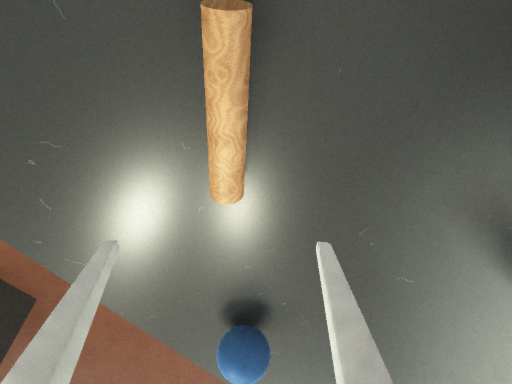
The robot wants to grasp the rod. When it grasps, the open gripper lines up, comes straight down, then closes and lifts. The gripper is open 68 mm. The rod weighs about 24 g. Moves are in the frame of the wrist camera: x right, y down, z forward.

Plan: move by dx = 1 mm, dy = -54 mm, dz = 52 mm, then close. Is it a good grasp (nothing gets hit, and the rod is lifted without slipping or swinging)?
No

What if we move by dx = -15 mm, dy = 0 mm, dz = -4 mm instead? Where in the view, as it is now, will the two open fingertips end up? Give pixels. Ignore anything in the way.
(68, 245) and (273, 247)

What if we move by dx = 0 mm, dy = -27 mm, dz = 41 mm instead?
(155, 173) and (299, 174)

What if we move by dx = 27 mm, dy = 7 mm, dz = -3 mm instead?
(196, 265) and (400, 267)

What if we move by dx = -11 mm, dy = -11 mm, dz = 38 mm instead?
(129, 206) and (275, 207)

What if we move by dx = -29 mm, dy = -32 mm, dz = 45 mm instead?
(99, 162) and (239, 163)

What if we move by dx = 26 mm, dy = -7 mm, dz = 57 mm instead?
(215, 213) and (346, 213)
